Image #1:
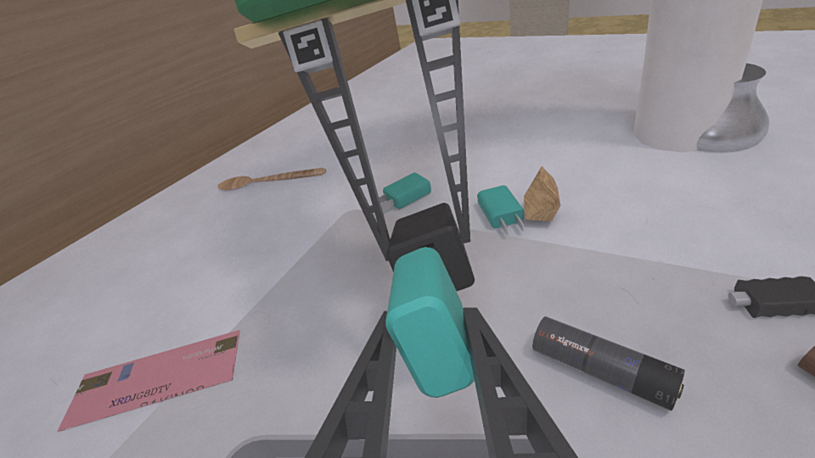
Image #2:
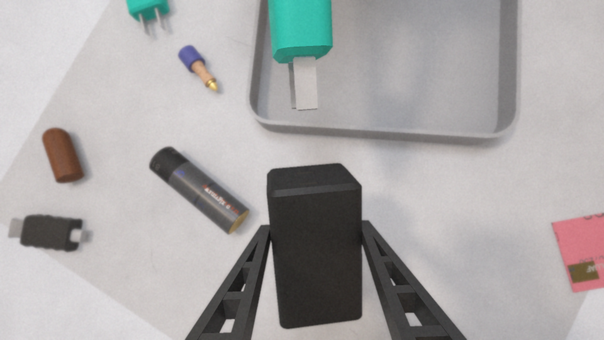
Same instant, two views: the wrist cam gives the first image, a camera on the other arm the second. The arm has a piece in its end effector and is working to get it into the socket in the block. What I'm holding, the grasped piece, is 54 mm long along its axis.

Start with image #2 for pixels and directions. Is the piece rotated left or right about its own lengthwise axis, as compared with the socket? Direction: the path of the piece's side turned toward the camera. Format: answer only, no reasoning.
Right
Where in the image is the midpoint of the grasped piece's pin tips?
(303, 109)
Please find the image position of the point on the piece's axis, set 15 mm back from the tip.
(300, 59)
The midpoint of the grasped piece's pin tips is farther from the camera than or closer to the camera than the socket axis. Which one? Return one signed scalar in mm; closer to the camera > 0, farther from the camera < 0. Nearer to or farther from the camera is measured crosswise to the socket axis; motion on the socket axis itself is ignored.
5.4
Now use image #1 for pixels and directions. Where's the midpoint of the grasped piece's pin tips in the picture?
(428, 268)
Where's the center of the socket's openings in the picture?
(431, 260)
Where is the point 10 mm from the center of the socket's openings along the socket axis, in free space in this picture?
(432, 268)
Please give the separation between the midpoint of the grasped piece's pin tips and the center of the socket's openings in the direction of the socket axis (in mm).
24.8
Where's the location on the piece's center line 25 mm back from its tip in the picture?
(429, 299)
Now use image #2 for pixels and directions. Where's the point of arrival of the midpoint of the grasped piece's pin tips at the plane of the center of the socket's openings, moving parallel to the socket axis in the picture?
(307, 182)
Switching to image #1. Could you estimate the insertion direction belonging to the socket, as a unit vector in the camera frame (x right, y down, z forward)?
[0.04, -0.25, 0.97]
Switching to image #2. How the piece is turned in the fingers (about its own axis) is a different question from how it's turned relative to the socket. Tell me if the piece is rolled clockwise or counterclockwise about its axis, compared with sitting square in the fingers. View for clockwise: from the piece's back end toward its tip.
Counterclockwise
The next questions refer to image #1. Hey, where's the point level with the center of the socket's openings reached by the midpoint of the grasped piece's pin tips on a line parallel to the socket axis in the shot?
(427, 249)
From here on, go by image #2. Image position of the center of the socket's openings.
(306, 177)
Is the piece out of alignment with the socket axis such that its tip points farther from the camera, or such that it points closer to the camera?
Closer
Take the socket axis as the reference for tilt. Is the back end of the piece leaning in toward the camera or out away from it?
away
